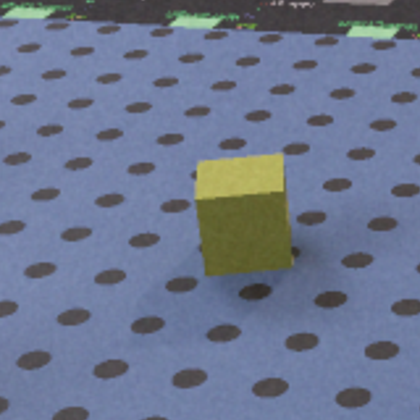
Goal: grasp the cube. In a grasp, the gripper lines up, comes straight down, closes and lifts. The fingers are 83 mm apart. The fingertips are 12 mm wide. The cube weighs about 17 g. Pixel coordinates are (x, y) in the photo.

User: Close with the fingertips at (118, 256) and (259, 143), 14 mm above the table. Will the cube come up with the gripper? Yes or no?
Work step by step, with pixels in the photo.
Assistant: Way in: clear.
The fingers overlap it by 13 mm from their tips.
They meet a corner or a slope.
That's too steep for friction to hold.
Answer: No
